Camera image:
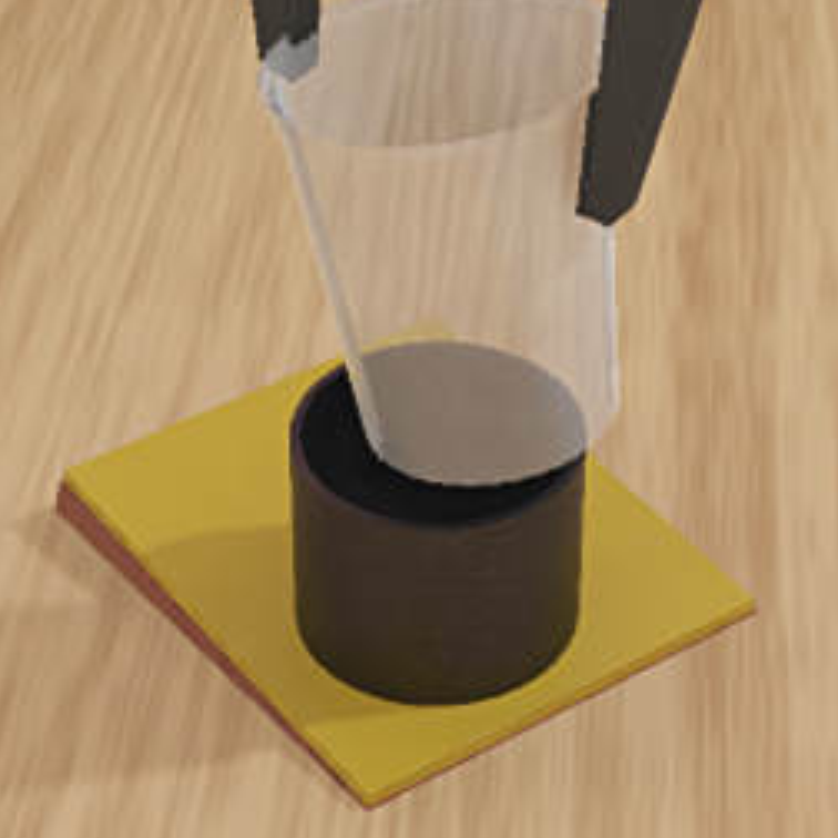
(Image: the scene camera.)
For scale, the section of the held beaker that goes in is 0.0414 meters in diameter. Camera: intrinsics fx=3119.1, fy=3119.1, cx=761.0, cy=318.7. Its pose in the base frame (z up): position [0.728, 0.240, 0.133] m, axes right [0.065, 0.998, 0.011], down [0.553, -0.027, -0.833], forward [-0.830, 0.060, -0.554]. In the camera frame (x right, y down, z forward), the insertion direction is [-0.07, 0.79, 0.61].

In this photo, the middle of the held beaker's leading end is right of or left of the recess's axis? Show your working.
Leading end at [492, 408], recess at [438, 432]
Gap along the axis ≈ 8.0 mm
Pushed straight in, it lands at [491, 446]
Its miss has a component of 53.0 px right
Scale that way ≈ 6.1 px/mm
Offset = 53.0 / 6.1 = 8.7 mm
So: Right
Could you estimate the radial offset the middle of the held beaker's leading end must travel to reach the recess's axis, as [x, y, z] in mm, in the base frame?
[-3.5, -8.7, 0.7]
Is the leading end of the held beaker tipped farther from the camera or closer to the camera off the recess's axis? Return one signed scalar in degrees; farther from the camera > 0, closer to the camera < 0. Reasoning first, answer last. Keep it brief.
If it were straight, the held beaker would be seen about 51° from end-on
It's seen about 56° from end-on
Its back end leans 56 - 51 = 5° farther from the camera, so its leading end points closer to the camera
So: -5
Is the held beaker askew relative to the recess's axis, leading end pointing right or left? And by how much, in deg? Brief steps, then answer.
Leading end at [492, 408]
50 mm back along its center line: [451, 144]
If it were straight, that would be at [496, 156]
The difference has a component of 45.3 px left
At about 6.54 px/mm, that's 45.3 / 6.54 = 6.9 mm
Its back end leans asin(6.9 / 50) = 8° that way, so its leading end points right
So: 8° right
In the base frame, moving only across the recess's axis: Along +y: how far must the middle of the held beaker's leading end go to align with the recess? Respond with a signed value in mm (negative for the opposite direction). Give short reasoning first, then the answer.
Move right ≈ -8.7 mm, along [-0.01, 1.00, -0.05]
Move farther from the camera ≈ 3.5 mm, along [-1.00, 0.00, 0.07]
y: -8.7 × 1.0 + 3.5 × 0.0 = -8.7 mm
So: -8.7
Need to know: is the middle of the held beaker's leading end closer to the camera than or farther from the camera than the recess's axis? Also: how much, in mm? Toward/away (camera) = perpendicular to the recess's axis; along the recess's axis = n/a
3.5 mm closer
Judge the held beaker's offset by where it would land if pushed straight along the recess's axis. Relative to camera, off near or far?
Near
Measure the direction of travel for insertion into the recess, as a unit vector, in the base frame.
[-0.07, -0.05, -1.00]
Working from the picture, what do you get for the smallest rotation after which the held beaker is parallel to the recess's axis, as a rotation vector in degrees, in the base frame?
[-8, 5, 0]
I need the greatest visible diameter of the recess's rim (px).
276
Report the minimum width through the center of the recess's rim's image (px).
175
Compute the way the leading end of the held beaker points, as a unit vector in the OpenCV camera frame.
[0.08, 0.83, 0.55]
